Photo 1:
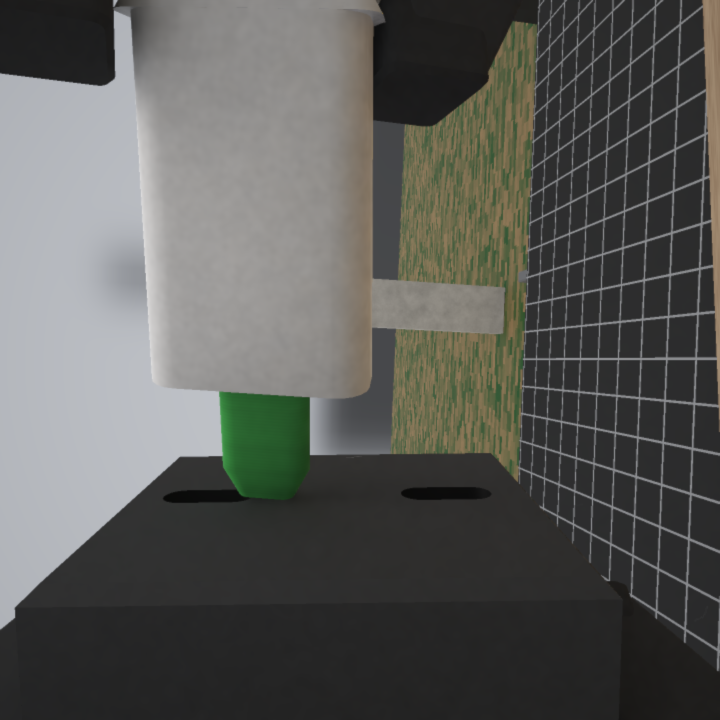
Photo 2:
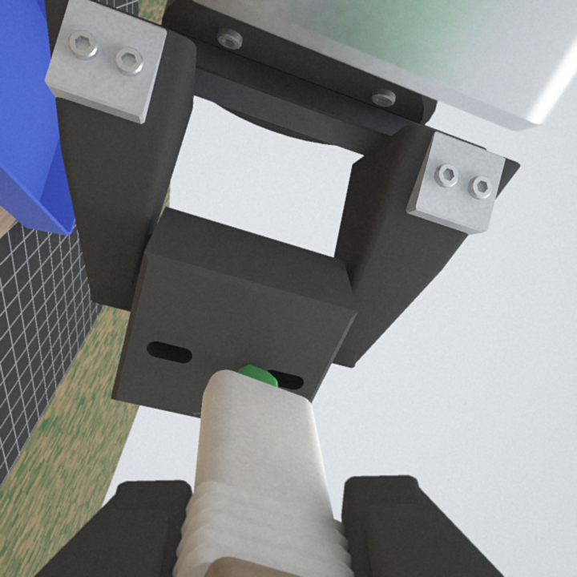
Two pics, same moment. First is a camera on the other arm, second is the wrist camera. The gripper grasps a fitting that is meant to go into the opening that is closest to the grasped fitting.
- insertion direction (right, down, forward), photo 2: [-0.04, -0.52, 0.86]
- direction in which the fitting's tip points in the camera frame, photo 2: [-0.09, -0.29, 0.95]
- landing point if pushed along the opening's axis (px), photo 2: (256, 371)
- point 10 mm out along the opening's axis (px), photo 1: (205, 397)
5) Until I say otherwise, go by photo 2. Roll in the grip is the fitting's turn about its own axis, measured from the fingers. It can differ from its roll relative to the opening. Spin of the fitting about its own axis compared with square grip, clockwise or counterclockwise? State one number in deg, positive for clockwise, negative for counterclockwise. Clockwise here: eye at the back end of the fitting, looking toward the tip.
25
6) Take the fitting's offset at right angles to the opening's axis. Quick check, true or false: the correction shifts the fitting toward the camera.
False
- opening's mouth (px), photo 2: (282, 380)
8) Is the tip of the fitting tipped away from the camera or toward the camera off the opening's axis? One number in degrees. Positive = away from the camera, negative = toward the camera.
14
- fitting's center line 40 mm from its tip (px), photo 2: (264, 517)
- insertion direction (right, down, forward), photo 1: [0.01, 1.00, 0.10]
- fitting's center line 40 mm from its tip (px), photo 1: (255, 41)
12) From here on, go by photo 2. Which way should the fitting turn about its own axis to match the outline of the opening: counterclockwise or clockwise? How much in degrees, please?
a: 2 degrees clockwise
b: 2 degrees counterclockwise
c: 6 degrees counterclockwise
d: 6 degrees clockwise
c
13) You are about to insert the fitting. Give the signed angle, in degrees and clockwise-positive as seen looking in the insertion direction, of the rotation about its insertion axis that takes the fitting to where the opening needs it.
-6°
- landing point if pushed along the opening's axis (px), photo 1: (267, 497)
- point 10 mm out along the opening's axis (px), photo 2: (284, 415)
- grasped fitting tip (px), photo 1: (267, 492)
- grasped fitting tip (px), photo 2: (256, 372)
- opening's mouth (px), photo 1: (209, 496)
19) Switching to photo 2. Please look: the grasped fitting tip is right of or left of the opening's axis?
left
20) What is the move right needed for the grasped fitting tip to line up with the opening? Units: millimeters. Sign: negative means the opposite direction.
5.4
